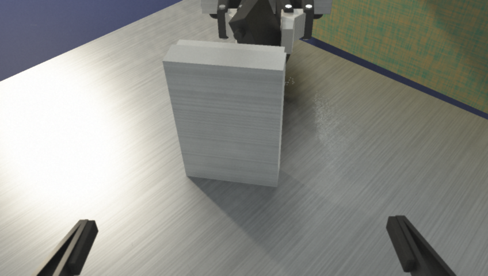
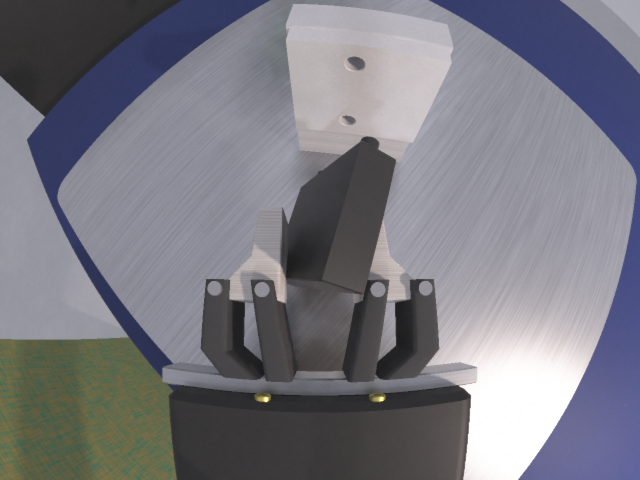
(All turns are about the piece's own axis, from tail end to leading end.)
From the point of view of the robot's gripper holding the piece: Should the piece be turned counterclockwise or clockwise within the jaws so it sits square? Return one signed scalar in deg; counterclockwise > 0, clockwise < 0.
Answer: 24
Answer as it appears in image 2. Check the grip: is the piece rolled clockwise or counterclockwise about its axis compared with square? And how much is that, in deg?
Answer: Clockwise, 24 degrees
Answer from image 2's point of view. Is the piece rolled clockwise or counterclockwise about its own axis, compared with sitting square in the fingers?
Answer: Clockwise
